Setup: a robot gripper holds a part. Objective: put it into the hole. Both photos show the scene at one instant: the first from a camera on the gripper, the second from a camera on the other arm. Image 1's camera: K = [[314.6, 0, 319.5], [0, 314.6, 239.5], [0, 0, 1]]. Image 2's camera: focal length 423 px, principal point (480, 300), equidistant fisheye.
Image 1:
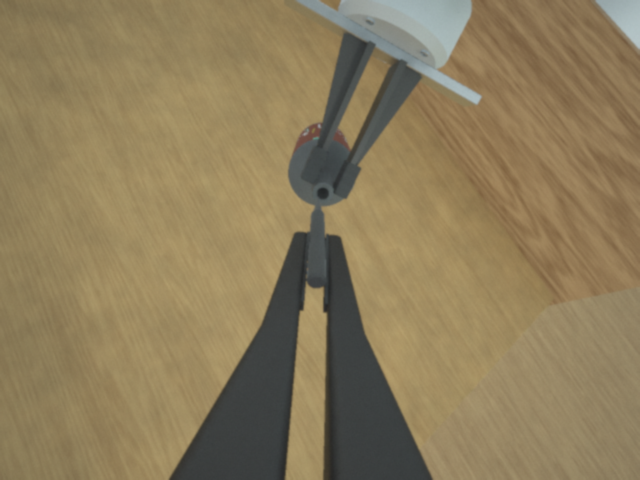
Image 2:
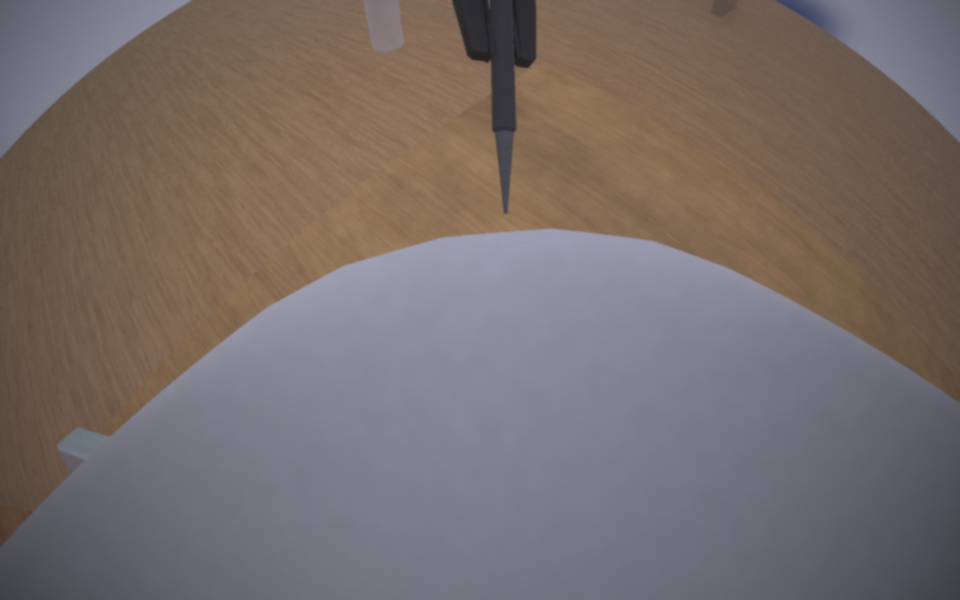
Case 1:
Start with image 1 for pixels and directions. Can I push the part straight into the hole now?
Not yet. Move the part 3.0 mm to the right and 1.9 mm away from the viewer. Then guide it straight in.
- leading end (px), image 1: (317, 197)
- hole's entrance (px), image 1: (322, 193)
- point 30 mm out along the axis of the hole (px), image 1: (323, 211)
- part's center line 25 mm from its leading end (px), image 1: (317, 215)
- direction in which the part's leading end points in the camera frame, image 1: [0.00, -0.49, 0.87]
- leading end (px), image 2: (505, 213)
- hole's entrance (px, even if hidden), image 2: (493, 256)
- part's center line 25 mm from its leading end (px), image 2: (504, 131)
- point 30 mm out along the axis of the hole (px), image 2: (493, 155)
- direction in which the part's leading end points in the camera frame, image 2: [0.01, 0.99, 0.11]
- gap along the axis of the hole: 12.6 mm
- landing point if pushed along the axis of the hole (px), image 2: (505, 256)
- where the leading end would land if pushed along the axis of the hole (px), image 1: (318, 190)
